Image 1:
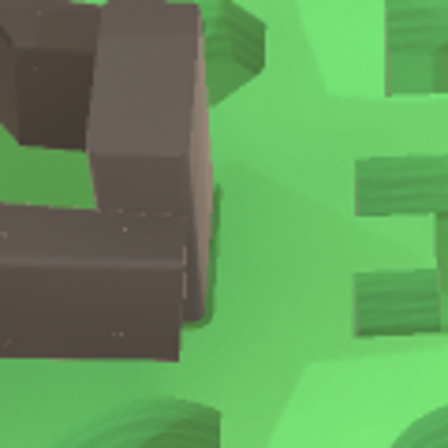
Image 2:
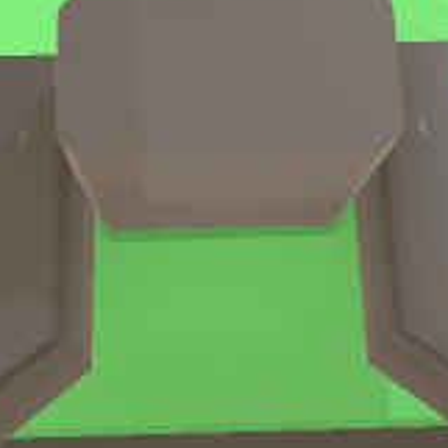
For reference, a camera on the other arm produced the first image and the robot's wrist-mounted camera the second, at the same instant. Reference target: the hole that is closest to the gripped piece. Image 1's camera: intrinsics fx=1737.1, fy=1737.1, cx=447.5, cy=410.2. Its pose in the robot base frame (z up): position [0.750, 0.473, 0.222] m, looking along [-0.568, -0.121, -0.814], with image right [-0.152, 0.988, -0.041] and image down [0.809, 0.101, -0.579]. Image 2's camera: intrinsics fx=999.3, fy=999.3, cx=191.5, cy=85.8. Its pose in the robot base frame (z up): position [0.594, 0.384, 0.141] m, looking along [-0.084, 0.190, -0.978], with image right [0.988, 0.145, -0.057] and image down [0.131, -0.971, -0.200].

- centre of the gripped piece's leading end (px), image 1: [164, 246]
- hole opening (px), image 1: [166, 253]
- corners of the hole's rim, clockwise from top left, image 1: [128, 187], [215, 183], [206, 324], [113, 328]
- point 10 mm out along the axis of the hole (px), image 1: [154, 208]
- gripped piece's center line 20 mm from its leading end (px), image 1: [154, 159]
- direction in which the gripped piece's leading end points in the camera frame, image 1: [-0.07, 0.54, 0.84]
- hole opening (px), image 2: [219, 171]
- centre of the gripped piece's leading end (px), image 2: [218, 169]
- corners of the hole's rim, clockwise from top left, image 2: [100, 119], [335, 109], [342, 225], [102, 234]
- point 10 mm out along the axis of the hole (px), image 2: [216, 160]
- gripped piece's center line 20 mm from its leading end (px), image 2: [222, 123]
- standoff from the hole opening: 1.5 mm
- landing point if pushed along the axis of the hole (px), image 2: [219, 171]
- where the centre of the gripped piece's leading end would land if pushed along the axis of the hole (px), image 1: [166, 253]
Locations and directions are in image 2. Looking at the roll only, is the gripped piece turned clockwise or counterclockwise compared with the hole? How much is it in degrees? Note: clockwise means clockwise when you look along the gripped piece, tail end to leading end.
0°
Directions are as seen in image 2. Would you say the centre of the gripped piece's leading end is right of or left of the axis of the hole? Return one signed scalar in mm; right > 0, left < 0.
0.0
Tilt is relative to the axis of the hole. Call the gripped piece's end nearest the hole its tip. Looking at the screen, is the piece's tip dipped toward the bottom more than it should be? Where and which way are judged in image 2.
Yes
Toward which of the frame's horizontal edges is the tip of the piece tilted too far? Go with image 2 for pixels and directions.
Toward the bottom edge
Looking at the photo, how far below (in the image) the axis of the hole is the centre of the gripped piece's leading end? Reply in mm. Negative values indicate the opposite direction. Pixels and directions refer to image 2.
0.0
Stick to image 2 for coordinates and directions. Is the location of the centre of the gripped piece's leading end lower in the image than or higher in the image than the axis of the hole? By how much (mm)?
0.0 mm
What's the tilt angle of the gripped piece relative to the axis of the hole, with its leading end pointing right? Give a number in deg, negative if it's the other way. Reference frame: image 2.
-3
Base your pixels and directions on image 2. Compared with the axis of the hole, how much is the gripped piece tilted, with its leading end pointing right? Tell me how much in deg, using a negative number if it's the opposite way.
-3
